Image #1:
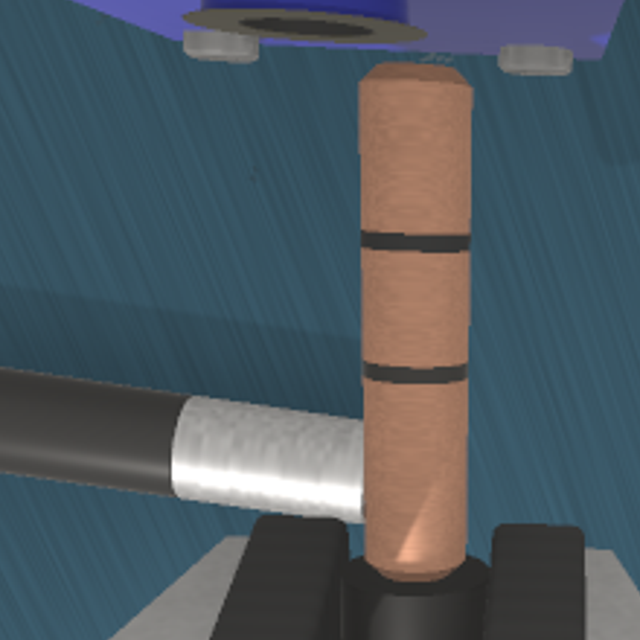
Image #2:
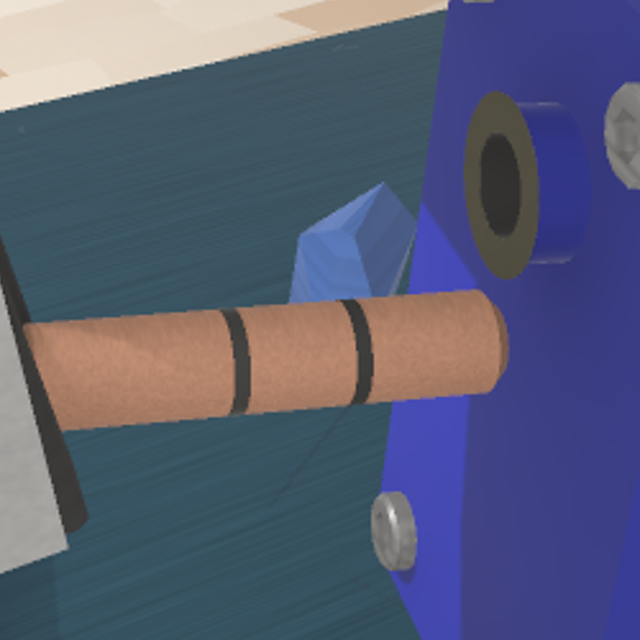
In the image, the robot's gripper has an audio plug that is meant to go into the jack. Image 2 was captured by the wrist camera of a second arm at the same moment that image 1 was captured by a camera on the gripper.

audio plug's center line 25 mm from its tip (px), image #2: [97, 372]
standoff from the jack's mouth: 0.8 mm
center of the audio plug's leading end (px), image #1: [416, 67]
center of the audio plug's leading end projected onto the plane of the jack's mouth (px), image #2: [507, 338]
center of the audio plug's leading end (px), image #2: [494, 339]
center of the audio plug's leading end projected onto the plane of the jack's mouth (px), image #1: [416, 51]
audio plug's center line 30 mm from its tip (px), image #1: [415, 570]
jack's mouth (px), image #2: [500, 185]
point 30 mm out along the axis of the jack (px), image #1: [319, 602]
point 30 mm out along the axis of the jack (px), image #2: [19, 213]
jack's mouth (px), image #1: [307, 27]

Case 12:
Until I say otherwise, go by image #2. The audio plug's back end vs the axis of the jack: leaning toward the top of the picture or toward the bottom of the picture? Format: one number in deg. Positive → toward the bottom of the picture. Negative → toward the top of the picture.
0

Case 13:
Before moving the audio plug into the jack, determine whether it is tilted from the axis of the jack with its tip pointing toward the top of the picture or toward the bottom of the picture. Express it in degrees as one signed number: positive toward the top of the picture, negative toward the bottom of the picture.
0

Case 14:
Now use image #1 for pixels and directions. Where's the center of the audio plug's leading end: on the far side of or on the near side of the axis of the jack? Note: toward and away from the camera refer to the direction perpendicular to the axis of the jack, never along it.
far side

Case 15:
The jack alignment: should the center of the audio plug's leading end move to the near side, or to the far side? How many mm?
near side, 7.7 mm
